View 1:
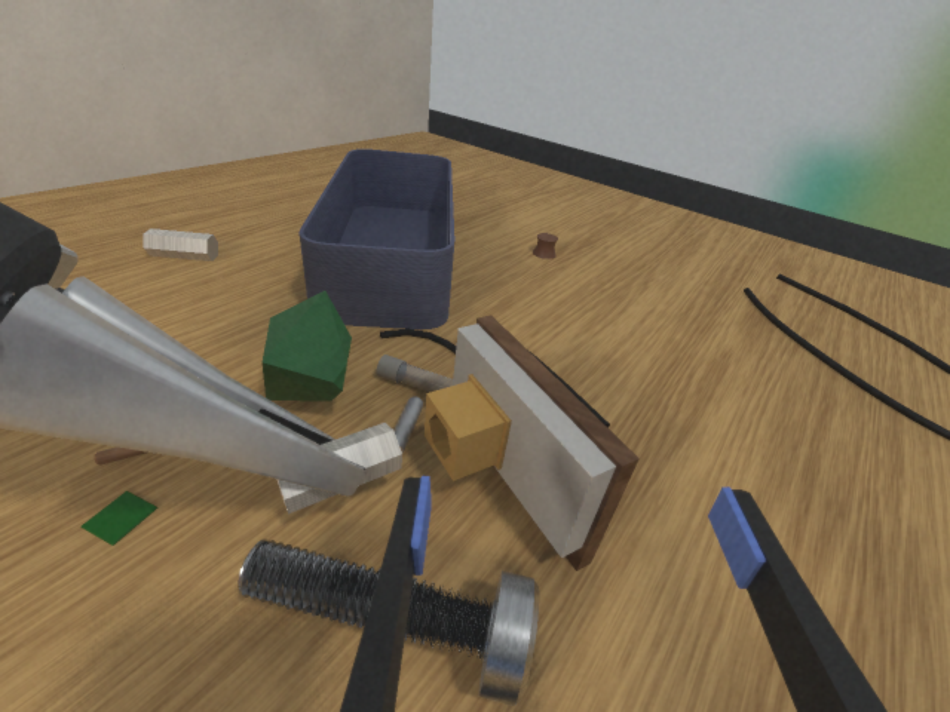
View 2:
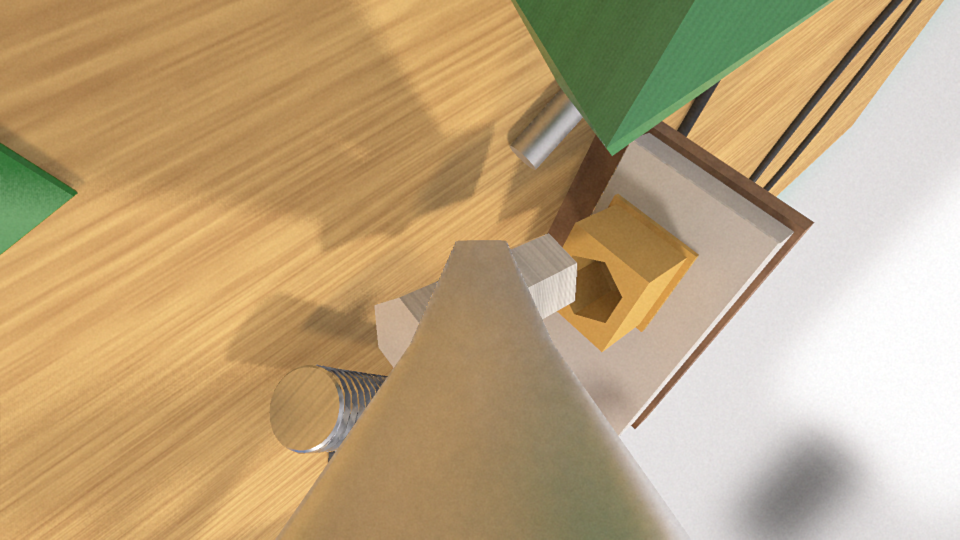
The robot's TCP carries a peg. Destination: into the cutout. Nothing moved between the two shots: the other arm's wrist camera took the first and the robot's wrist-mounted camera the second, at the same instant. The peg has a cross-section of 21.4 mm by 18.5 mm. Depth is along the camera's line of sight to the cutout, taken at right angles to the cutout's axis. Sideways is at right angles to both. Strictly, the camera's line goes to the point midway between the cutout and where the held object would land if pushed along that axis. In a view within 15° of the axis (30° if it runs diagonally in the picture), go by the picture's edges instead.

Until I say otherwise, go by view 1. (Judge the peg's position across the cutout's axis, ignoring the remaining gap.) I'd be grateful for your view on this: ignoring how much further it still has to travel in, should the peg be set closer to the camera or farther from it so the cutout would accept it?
closer
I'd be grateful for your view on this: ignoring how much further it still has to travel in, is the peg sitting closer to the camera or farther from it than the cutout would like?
farther
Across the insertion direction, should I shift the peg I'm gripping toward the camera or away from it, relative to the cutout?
I should shift it toward the camera.
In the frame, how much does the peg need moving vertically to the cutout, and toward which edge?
3 mm, toward the bottom edge
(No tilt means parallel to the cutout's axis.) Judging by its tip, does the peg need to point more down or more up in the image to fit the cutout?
down
